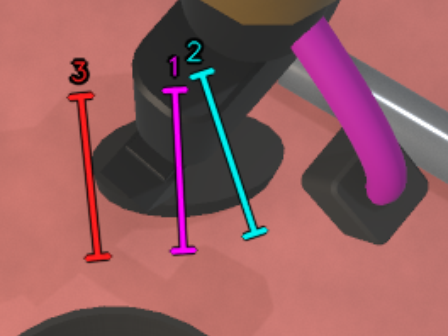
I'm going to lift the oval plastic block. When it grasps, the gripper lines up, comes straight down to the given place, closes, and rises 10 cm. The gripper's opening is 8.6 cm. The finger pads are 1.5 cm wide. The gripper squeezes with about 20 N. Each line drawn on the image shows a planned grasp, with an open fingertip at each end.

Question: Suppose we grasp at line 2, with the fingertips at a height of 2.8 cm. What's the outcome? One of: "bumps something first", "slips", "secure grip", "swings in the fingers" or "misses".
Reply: secure grip
